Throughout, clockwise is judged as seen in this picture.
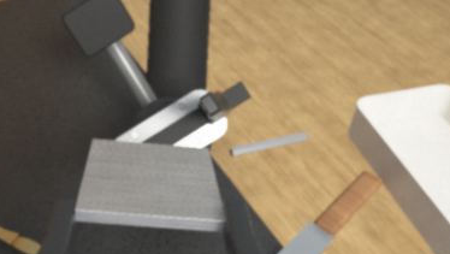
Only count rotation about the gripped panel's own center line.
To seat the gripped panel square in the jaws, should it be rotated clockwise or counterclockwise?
counterclockwise
